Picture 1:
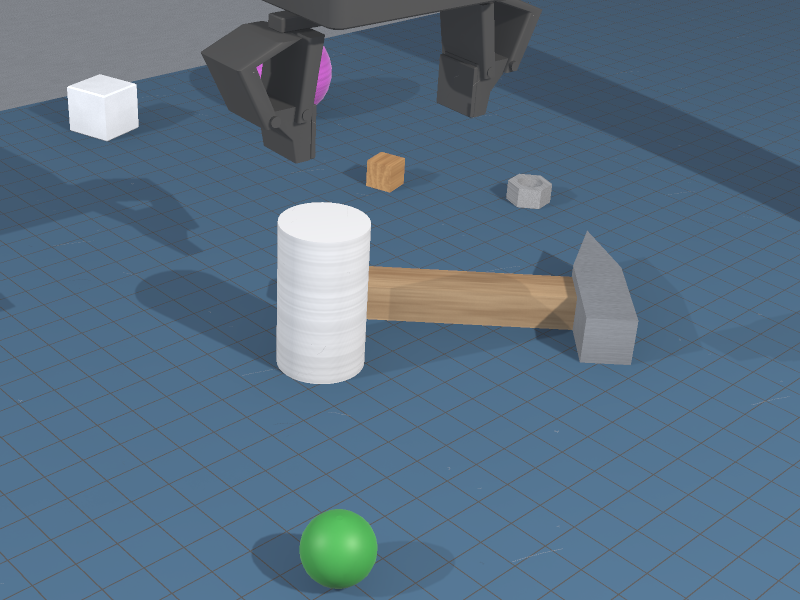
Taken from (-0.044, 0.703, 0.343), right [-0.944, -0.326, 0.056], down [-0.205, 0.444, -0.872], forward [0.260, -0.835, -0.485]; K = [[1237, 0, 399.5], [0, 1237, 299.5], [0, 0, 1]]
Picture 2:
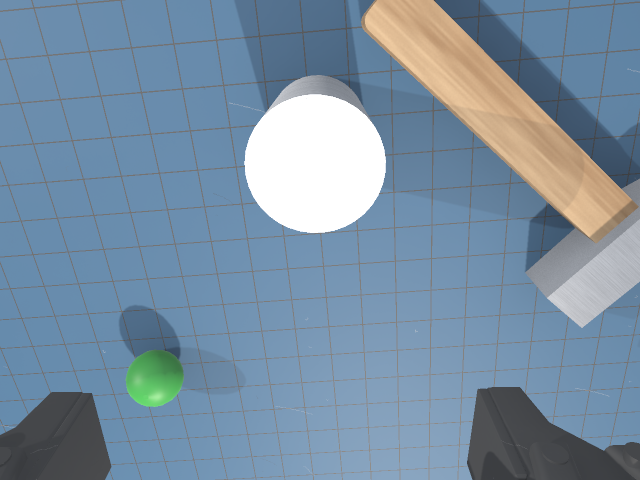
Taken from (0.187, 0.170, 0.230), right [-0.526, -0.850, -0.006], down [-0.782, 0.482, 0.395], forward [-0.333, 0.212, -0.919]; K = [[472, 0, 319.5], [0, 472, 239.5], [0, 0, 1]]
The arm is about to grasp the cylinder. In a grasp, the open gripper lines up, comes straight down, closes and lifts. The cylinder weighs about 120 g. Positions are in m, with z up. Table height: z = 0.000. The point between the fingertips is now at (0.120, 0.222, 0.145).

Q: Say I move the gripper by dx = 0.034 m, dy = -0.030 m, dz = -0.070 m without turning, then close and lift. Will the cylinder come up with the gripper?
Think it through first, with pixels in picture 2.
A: Open fingertips: (191, 170) and (451, 165)
Their height above the table: 0.075 m
Way in: clear.
The fingers overlap it by 0.005 m from their tips.
Width at the pads: 0.045 m
Once gripped, the pads press on it head-on.
Weight: about 120 g
Center of mass: (316, 142), 0.002 m horizontally from the middle of where it's gripped
The pads can hold that.
Answer: Yes.

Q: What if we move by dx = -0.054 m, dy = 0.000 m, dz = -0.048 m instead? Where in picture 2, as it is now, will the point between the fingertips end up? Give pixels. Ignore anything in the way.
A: (376, 424)
